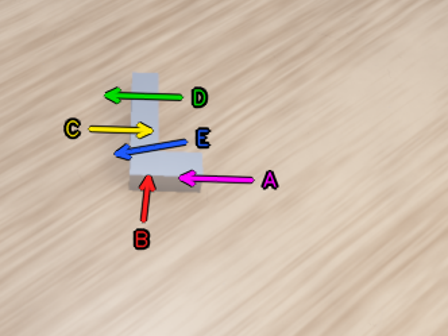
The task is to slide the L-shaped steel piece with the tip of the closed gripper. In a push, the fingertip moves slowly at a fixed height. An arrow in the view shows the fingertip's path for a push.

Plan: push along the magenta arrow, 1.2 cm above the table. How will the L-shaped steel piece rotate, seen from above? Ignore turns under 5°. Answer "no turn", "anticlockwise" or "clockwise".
clockwise
